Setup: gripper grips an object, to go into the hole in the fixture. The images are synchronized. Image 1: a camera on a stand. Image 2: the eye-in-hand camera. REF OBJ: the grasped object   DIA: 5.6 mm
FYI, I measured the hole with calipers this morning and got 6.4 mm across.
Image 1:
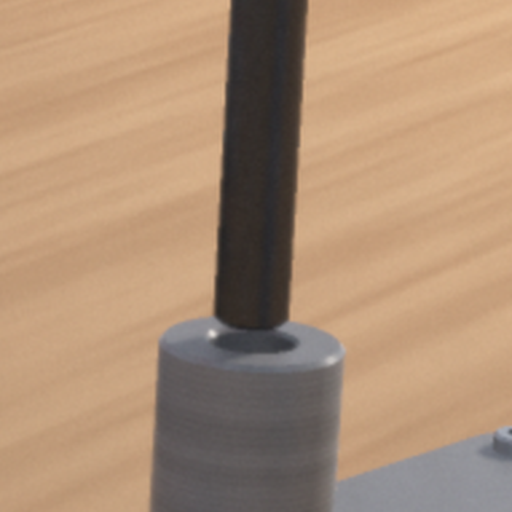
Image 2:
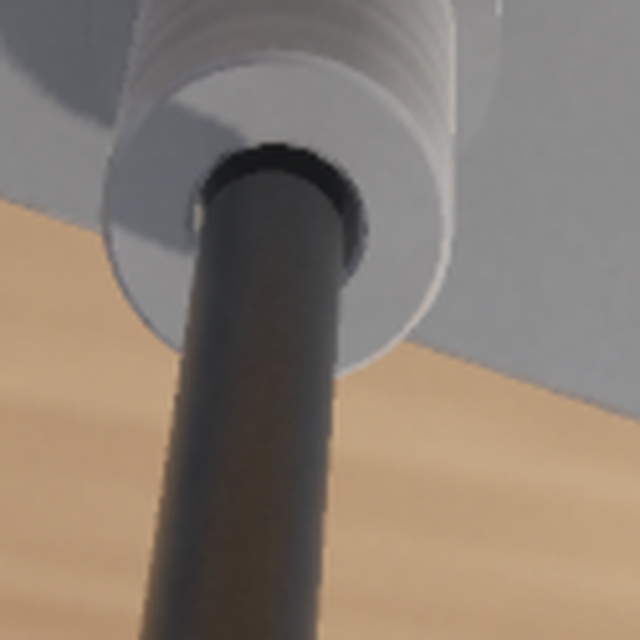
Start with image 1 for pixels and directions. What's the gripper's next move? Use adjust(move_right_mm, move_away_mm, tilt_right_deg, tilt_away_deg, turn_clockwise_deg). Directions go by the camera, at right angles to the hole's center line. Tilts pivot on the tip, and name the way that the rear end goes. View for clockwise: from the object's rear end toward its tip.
adjust(0.2, 0.0, 0, 0, 0)
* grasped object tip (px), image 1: (250, 321)
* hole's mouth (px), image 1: (252, 340)
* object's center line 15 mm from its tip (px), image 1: (262, 121)
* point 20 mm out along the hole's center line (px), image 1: (269, 72)
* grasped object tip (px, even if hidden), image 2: (272, 237)
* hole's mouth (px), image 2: (276, 227)
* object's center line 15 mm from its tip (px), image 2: (253, 407)
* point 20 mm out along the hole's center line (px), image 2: (251, 461)
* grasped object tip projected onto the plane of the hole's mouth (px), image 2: (274, 222)
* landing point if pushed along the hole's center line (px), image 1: (249, 340)
